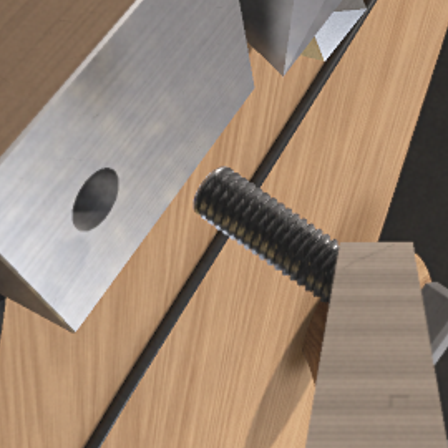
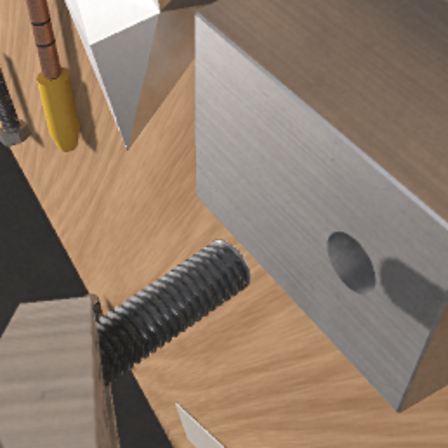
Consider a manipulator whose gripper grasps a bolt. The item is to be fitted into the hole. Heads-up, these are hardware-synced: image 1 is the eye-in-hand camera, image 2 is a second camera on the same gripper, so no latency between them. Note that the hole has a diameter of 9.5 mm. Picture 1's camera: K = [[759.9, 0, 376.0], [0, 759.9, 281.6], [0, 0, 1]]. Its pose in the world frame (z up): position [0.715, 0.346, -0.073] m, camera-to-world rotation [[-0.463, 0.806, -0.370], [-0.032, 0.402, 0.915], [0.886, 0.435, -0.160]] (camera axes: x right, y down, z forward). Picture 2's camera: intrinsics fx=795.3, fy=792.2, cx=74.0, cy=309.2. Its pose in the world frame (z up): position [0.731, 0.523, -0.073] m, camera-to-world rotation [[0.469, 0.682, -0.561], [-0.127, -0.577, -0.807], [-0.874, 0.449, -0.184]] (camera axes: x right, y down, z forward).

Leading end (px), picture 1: (211,189)
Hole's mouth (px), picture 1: (96,200)
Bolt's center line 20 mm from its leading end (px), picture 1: (328,270)
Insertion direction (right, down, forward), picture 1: [-0.89, -0.44, 0.16]
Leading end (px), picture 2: (232,262)
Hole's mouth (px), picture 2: (350,263)
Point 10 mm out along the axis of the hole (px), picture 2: (288,297)
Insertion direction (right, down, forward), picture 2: [0.87, -0.45, 0.18]
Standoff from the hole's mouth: 12.7 mm
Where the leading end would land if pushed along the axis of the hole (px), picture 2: (308,222)
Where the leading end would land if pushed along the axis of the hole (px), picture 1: (133,151)
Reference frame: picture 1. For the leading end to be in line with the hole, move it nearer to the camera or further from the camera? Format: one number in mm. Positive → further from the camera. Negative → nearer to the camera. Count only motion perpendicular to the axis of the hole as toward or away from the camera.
-3.0
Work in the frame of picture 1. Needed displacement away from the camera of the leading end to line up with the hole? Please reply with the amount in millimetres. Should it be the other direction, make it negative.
-3.0
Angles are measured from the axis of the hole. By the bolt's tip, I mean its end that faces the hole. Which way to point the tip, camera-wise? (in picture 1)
Toward the camera.
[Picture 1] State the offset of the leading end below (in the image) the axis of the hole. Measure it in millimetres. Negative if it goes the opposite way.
-8.2
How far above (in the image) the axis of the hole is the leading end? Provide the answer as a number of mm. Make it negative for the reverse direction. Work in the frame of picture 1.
8.2
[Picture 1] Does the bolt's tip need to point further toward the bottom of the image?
Yes
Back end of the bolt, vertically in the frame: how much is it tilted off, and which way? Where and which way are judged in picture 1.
8°, down
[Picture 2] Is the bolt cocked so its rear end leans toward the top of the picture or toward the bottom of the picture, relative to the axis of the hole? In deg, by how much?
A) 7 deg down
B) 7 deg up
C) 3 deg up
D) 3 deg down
A
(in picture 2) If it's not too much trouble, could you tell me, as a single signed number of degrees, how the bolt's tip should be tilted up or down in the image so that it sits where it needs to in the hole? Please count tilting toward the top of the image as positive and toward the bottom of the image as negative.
-7°
